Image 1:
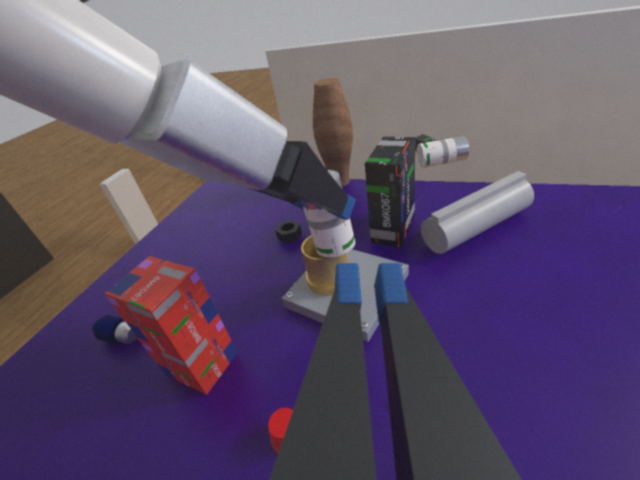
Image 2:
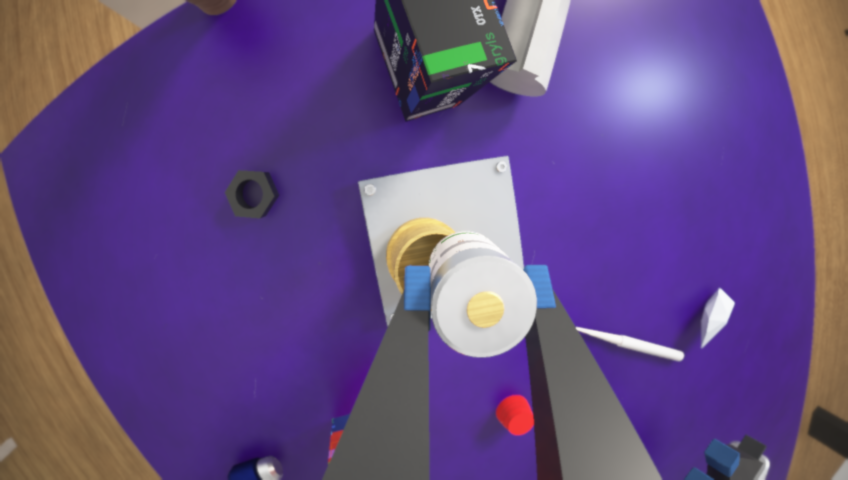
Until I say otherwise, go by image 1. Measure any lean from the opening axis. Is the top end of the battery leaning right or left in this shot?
Left.

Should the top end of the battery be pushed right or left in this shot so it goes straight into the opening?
Right.

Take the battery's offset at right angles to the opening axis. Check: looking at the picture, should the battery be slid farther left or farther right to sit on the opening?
Farther left

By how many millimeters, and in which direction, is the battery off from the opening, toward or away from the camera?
8 mm toward the camera

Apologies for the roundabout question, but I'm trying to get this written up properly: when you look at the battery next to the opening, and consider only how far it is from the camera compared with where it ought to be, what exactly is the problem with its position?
It's too close to the camera

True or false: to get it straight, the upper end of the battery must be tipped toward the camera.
True
